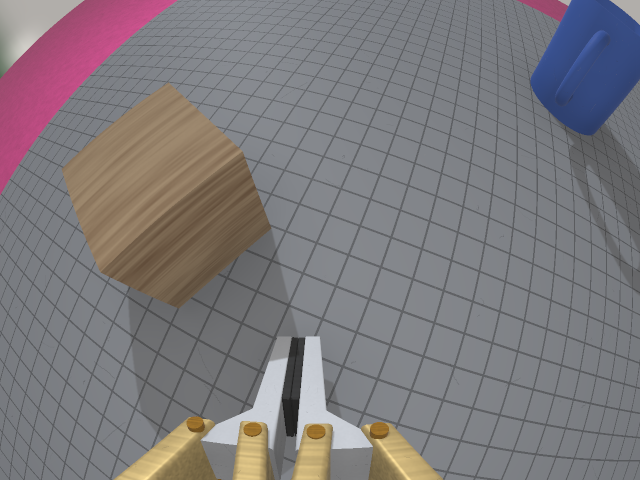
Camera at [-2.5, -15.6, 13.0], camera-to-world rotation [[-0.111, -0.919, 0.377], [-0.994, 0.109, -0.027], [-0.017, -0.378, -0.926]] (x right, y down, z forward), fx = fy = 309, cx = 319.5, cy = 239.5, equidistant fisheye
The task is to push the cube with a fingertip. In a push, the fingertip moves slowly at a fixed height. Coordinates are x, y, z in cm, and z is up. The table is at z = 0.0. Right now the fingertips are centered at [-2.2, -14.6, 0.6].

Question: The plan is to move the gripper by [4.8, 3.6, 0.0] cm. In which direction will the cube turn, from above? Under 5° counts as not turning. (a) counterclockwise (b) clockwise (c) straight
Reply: c
